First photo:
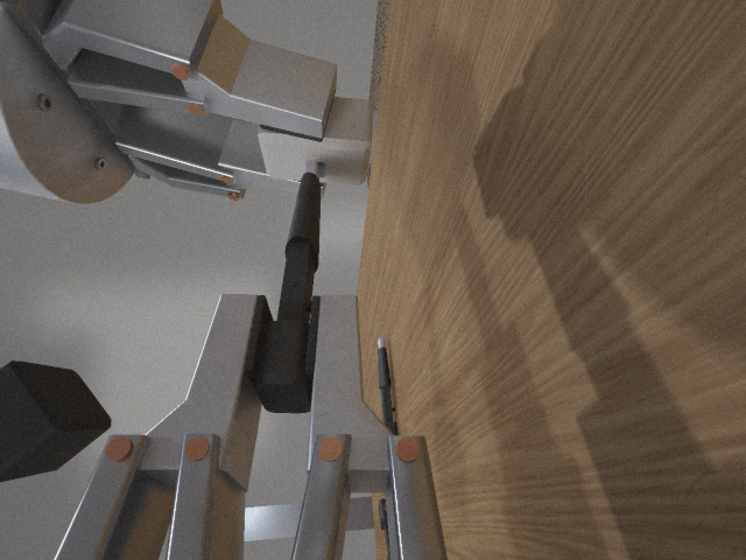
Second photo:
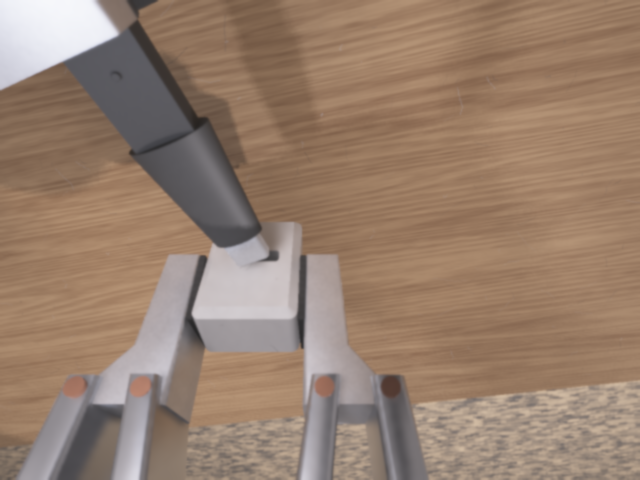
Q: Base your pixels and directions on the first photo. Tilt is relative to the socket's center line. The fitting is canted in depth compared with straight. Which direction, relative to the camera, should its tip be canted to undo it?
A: Toward the camera
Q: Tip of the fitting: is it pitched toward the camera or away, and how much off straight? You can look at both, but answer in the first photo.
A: Away, 19.5°
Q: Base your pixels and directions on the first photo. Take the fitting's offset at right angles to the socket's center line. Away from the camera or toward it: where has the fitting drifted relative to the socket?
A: Toward it
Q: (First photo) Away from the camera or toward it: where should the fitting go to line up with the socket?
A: Away from it
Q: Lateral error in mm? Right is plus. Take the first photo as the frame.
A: -2 mm
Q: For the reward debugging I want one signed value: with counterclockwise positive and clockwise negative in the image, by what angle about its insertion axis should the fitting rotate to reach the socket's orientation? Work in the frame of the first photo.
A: -5.4°
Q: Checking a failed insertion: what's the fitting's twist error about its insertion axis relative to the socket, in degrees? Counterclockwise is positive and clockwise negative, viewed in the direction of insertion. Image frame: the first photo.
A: 5.4°
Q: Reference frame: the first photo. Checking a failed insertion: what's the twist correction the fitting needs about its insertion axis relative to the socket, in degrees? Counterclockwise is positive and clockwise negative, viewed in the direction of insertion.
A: -5.4°
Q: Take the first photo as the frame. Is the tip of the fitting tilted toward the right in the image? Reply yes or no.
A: yes
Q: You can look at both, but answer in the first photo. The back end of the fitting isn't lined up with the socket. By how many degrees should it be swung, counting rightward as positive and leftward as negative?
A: +1.5°
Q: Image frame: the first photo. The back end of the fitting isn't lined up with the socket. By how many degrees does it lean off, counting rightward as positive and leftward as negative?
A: -1.5°
